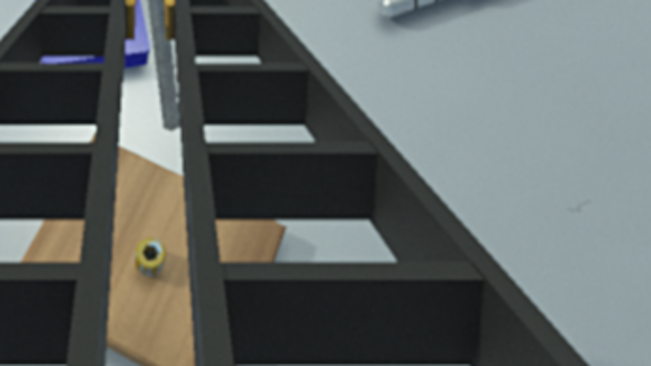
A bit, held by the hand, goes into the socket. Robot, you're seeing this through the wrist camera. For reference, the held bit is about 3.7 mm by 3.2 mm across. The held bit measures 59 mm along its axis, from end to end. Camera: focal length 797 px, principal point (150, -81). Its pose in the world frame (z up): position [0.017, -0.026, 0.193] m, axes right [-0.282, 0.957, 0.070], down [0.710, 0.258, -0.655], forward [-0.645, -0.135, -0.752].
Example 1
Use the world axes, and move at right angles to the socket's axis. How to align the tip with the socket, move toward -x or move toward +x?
+x
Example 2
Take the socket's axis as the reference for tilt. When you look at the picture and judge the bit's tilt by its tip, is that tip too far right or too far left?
The tip is too far right.
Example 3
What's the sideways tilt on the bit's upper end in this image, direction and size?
Left, 11°
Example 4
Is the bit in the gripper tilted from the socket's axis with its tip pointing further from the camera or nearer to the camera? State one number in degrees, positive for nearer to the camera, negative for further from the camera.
9
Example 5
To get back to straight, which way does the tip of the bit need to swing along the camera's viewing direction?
Away from the camera
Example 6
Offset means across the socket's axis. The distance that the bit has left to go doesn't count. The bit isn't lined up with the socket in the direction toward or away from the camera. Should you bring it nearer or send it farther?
Nearer
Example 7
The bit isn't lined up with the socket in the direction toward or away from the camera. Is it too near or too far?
Too far
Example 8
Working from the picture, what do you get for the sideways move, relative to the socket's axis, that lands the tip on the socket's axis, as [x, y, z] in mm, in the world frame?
[9.5, 1.9, 0.0]
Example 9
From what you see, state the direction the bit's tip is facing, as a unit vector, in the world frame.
[0.13, 0.20, -0.97]
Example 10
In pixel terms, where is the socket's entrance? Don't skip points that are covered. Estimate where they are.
(150, 252)
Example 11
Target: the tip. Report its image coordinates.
(171, 124)
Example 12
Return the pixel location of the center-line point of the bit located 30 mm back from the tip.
(159, 12)
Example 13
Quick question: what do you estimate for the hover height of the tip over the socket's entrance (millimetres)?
42.3 mm
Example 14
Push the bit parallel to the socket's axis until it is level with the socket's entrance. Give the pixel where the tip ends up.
(154, 209)
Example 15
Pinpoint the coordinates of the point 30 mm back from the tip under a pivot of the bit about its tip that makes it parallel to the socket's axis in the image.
(188, 39)
